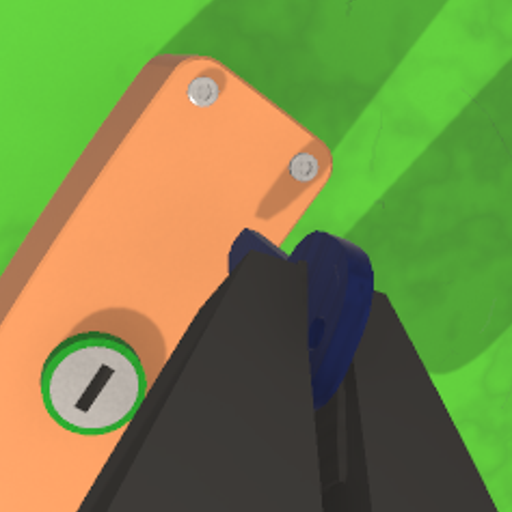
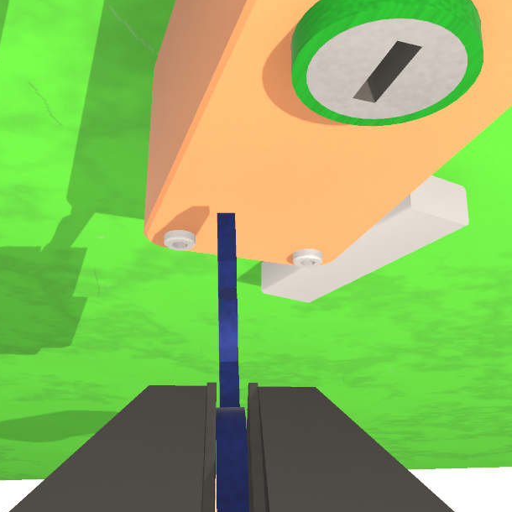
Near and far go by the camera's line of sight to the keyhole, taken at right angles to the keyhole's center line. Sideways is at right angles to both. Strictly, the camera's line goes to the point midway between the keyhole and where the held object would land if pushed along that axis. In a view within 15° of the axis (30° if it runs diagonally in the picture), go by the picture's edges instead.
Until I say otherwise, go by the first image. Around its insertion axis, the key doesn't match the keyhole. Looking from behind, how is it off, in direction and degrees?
Counter-clockwise by 16°
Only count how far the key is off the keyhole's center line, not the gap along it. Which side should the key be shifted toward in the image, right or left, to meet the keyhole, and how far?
Left, 31 mm
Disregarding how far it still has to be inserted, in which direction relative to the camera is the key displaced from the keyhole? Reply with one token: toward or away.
toward
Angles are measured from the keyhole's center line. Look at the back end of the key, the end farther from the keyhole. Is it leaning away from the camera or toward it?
Toward it
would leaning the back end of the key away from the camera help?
yes
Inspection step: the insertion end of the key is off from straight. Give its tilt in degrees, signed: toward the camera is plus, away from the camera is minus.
-2°
